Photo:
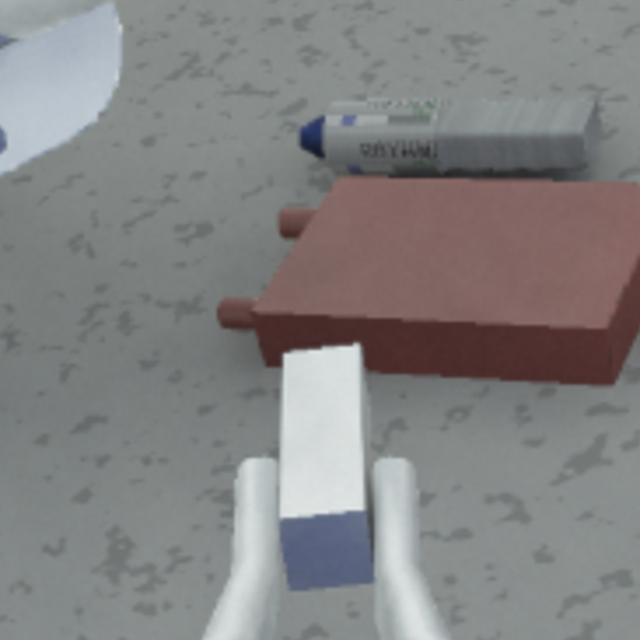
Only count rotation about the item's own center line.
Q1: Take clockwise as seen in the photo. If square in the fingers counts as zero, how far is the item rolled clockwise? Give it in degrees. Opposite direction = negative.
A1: -7.5

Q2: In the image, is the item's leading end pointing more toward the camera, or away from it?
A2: Away

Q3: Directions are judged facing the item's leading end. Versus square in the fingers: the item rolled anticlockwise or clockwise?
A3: Clockwise

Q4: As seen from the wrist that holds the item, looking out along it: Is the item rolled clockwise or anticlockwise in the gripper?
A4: Anticlockwise

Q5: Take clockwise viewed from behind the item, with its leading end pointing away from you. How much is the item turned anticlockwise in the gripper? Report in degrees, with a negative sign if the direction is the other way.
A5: 7.5
